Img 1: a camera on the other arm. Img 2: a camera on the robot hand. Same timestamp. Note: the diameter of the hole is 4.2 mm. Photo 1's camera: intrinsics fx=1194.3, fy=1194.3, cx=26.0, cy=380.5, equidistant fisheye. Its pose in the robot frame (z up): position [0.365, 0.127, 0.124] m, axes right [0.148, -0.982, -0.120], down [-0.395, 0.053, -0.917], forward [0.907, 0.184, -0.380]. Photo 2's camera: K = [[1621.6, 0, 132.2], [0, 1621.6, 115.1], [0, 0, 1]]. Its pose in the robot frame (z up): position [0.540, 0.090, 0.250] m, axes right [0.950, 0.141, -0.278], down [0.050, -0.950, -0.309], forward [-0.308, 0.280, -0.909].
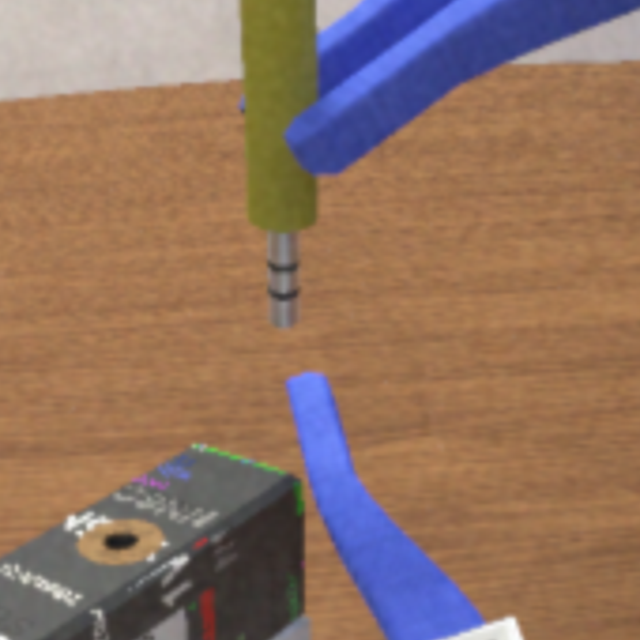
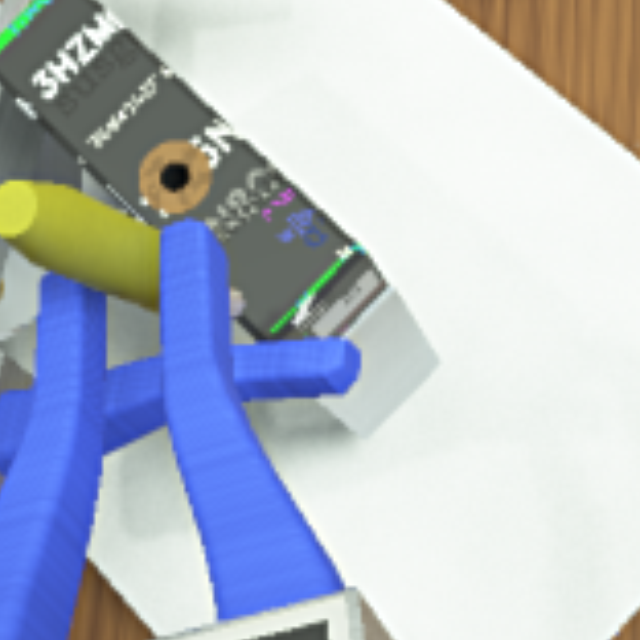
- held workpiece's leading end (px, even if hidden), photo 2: (231,305)
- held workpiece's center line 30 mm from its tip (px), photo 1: (280,80)
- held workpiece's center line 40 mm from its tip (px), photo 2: (51,225)
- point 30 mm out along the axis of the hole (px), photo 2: (107,104)
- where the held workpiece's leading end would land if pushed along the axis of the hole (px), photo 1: (289,473)
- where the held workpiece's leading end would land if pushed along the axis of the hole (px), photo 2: (266,337)
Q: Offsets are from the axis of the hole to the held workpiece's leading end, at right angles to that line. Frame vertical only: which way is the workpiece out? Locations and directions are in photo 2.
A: Toward the bottom
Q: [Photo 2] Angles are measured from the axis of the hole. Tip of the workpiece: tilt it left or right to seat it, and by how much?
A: Left by 12°
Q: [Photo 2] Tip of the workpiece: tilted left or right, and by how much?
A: Right by 12°
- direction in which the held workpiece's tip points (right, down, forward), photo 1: [0.11, 0.82, 0.56]
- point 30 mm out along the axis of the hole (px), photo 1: (95,290)
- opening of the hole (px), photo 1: (120,541)
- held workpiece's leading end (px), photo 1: (283,323)
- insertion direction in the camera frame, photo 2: [0.28, 0.31, 0.91]
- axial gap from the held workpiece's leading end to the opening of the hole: 20 mm
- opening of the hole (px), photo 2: (175,176)
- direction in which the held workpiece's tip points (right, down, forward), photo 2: [0.47, 0.28, 0.84]
